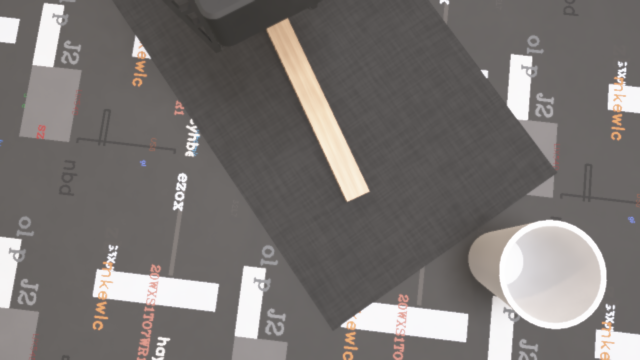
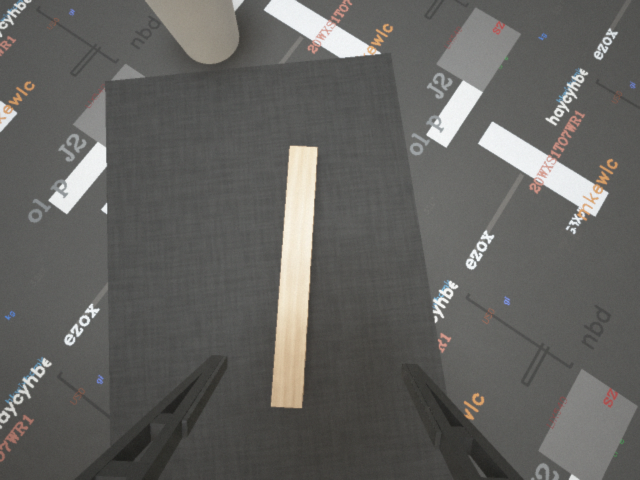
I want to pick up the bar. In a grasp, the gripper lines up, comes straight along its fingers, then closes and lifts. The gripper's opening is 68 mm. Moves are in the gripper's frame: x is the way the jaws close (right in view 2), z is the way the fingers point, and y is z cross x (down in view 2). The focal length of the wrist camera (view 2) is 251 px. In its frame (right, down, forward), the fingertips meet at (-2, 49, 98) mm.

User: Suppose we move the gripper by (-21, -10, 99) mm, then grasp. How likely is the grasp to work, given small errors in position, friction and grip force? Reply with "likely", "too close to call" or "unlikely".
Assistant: too close to call

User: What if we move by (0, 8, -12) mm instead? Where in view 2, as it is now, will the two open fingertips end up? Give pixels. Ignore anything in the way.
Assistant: (214, 405) and (410, 414)

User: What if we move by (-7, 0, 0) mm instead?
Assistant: (210, 360) and (384, 368)

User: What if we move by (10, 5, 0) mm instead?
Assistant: (253, 373) and (425, 381)

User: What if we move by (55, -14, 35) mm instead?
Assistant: (358, 298) and (488, 304)
